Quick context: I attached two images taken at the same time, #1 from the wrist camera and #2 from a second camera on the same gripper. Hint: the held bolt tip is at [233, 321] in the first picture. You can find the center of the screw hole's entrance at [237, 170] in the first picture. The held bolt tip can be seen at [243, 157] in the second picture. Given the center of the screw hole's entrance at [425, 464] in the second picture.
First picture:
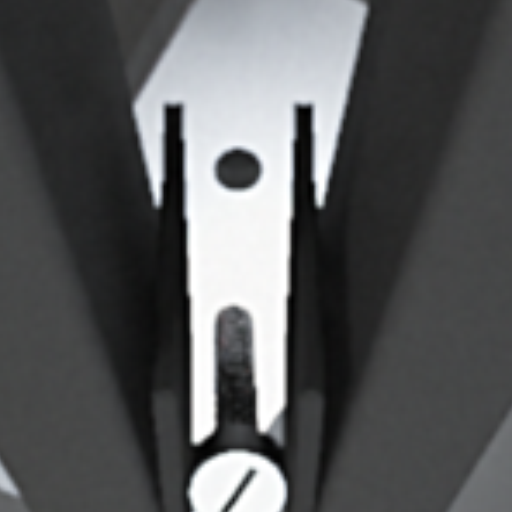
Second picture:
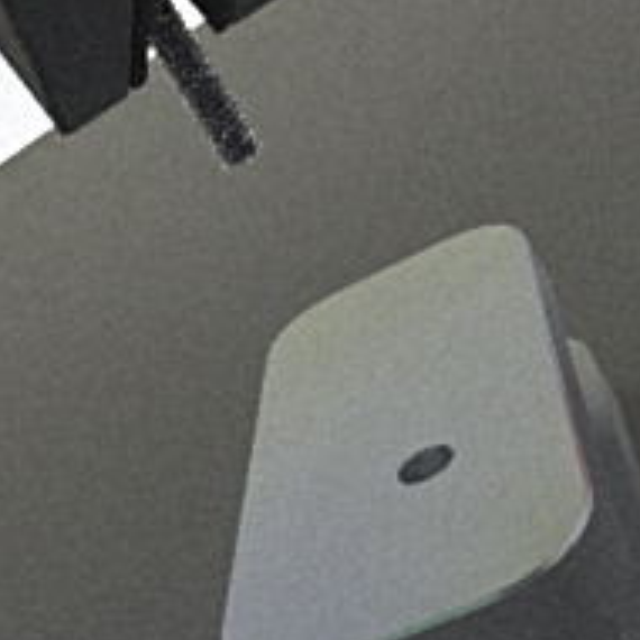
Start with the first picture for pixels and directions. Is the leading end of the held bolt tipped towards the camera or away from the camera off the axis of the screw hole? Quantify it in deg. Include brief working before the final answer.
Leading end at [233, 321]
20 mm back along its center line: [236, 439]
If it were straight, that would be at [232, 446]
The difference has a component of 7.1 px towards the camera
At about 10.53 px/mm, that's 7.1 / 10.53 = 0.7 mm
Its back end leans asin(0.7 / 20) = 2° that way, so its leading end points away from the camera
Answer: away, 2°
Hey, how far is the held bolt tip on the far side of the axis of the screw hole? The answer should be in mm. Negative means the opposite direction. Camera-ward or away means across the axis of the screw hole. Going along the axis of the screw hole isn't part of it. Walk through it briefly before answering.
The first picture: leading end at [233, 321], screw hole at [237, 170]
The second picture: leading end at [243, 157], screw hole at [425, 464]
Let g be the gap along the axis, d the offset away from the first picture's camera, and s the offset to the right in the first picture
s ≈ -0.4 mm
In the first picture it looks 13.6 mm out along the axis: 0.4 g + 0.92 d = 13.6
In the second picture it looks 29.2 mm out along the axis: 0.9 g + 0.43 d - 0.13 s = 29.2
Solving: g = 32.0 mm, d = 0.9 mm
Answer: 0.9
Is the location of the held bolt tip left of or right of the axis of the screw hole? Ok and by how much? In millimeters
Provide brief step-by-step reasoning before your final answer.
Leading end at [233, 321], screw hole at [237, 170]
Gap along the axis ≈ 32.3 mm
Pushed straight in, it lands at [234, 175]
Its miss has a component of 3.6 px left
Scale that way ≈ 9.35 px/mm
Offset = 3.6 / 9.35 = 0.4 mm
Answer: left, 0.4 mm
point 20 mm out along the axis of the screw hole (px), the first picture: [237, 253]
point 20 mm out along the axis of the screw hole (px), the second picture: [314, 279]
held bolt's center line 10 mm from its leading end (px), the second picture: [182, 58]
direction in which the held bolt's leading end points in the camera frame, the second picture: [0.53, 0.82, 0.23]
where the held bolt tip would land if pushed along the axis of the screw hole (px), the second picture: [425, 460]
